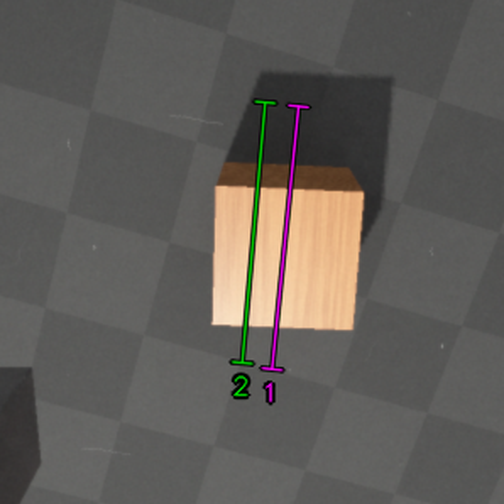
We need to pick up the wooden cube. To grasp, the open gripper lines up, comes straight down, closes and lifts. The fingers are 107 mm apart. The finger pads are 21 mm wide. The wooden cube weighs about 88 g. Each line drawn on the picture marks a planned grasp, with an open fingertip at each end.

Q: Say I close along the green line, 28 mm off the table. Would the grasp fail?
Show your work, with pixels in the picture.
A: Open fingertips: [242, 362] and [265, 102]
Way in: clear.
The fingers overlap it by 25 mm from their tips.
Width at the pads: 53 mm
Once gripped, the pads press on it head-on.
Weight: about 88 g
Center of mass: [284, 241], 13 mm horizontally from the middle of where it's gripped
The pads can hold that.
Answer: No
